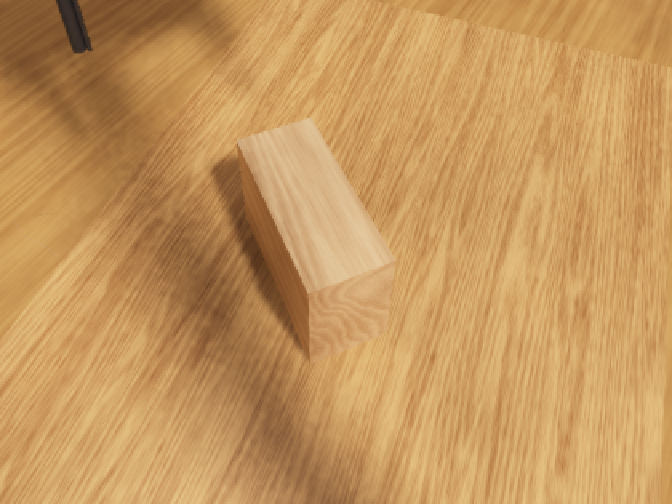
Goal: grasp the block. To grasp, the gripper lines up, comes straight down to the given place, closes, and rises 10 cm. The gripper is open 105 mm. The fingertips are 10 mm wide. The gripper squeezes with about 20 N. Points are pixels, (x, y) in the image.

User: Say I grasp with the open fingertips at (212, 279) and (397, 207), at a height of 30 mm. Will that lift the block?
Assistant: Yes
